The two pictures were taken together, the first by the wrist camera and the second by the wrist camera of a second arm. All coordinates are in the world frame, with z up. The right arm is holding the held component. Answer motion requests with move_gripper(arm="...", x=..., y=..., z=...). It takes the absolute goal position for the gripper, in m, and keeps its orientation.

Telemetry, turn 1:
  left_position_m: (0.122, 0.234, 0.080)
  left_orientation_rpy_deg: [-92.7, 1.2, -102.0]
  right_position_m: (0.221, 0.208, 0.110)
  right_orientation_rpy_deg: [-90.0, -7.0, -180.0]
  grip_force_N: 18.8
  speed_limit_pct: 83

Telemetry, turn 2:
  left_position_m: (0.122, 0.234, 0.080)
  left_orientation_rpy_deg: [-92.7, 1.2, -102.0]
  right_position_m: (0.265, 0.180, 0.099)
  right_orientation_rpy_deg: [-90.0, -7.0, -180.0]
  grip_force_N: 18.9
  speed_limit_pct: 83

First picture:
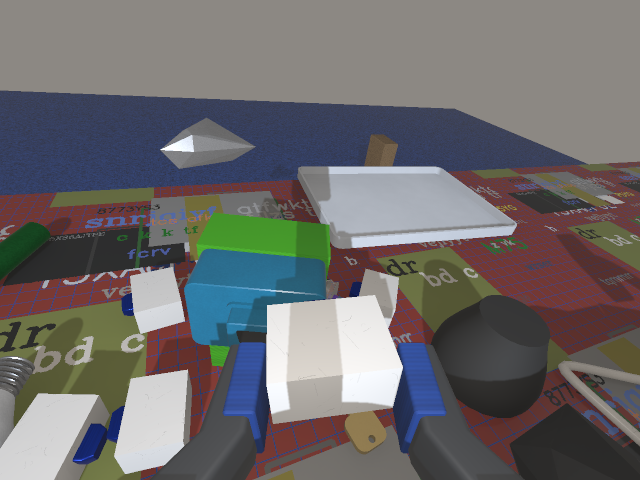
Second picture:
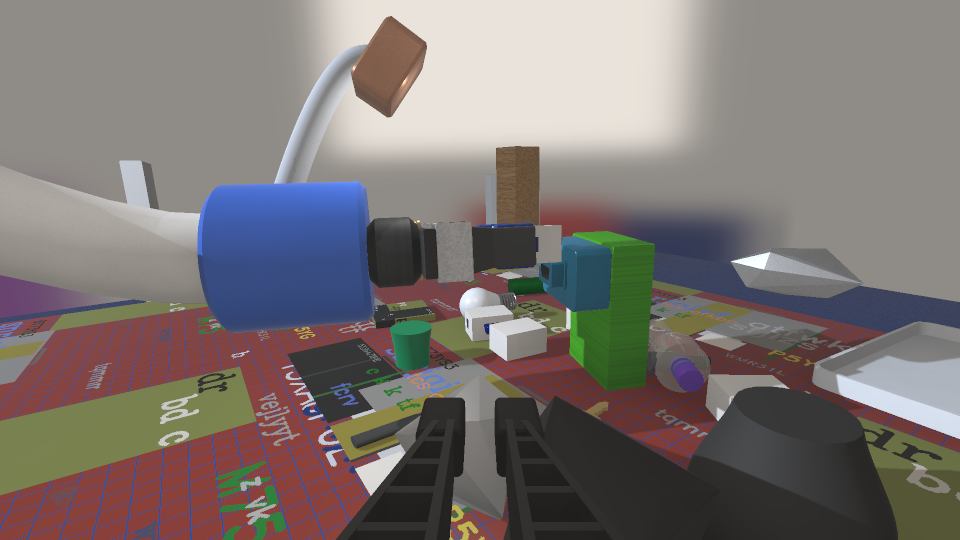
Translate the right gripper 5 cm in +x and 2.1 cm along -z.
move_gripper(arm="right", x=0.315, y=0.180, z=0.078)
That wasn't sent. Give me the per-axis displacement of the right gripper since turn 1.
(0.044, -0.028, -0.011)
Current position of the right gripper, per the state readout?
(0.265, 0.180, 0.099)
